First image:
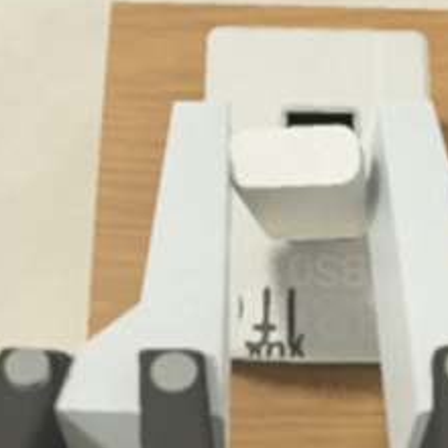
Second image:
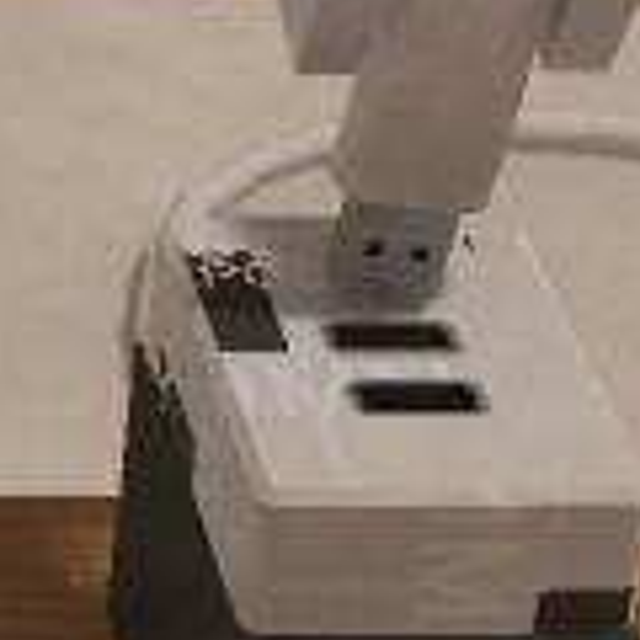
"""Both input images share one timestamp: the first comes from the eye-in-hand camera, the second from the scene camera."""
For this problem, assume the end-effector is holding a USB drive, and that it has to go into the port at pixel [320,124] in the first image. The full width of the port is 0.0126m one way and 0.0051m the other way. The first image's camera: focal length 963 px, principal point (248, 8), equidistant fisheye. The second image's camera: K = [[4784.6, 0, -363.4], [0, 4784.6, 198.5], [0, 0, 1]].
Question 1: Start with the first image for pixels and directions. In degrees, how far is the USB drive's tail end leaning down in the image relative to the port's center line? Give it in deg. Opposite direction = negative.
-0.9
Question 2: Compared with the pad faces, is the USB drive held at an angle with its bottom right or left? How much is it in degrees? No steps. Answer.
right, 8.2°
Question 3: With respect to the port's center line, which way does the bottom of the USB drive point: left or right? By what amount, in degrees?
right, 8.2°
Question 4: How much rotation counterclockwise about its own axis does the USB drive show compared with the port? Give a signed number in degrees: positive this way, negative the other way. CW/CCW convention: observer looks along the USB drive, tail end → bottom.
1.5
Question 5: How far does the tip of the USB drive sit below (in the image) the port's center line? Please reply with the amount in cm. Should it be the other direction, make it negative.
1.97
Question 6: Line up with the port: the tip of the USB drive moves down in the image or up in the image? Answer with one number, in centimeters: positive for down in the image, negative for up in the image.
-1.97
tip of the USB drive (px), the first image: (321, 229)
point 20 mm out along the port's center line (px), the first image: (328, 90)
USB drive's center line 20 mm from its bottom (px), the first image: (312, 205)
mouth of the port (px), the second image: (417, 397)
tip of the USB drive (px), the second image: (378, 286)
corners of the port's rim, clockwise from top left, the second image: (353, 385), (470, 385), (481, 409), (363, 410)
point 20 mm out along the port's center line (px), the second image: (440, 231)
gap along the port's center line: 0.24 cm
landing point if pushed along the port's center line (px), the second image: (376, 305)
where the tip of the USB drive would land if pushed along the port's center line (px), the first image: (320, 231)
